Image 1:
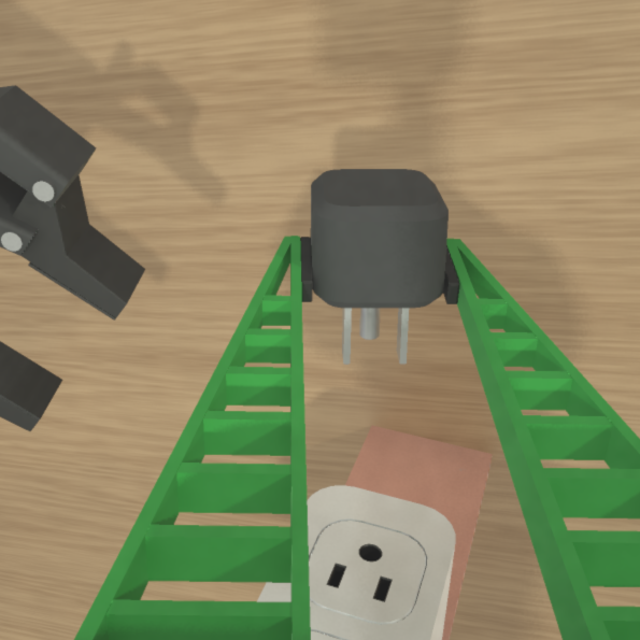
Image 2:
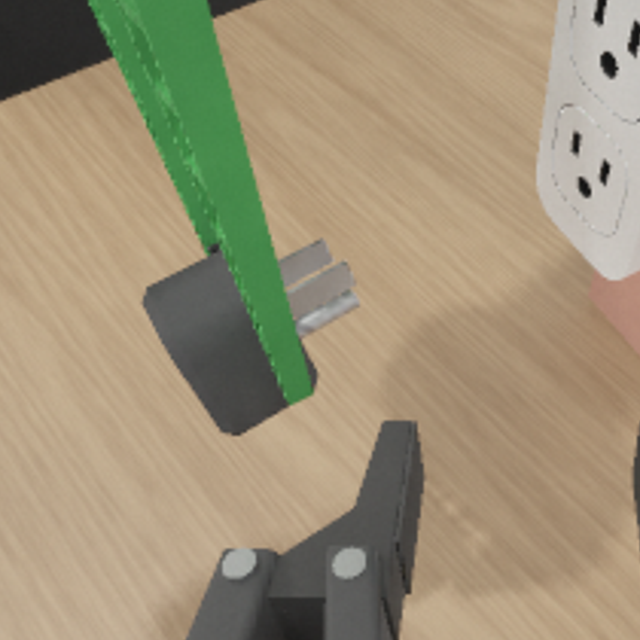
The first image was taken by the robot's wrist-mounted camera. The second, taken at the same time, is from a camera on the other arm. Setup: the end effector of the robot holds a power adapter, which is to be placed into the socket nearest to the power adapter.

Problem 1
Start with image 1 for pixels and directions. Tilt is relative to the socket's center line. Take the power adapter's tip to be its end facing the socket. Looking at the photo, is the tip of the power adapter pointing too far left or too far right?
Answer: It's pointing too far right.
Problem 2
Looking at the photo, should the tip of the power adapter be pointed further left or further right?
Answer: It should be pointed further left.
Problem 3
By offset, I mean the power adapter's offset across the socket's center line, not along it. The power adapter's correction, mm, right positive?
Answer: 2.5 mm
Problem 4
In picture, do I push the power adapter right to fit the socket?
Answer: Yes
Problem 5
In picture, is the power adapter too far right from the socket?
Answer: No
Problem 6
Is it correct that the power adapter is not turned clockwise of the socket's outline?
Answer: Yes
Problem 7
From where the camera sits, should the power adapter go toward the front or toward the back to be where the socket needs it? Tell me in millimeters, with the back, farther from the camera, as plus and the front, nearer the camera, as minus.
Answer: +1.1 mm
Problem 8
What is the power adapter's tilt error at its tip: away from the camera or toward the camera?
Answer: The tip is off by 5.3° toward the camera.
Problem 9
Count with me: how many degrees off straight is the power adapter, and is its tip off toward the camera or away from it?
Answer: 5.3 degrees, toward the camera.
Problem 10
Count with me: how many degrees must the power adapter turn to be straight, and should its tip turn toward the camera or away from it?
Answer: 5.3 degrees, away from the camera.
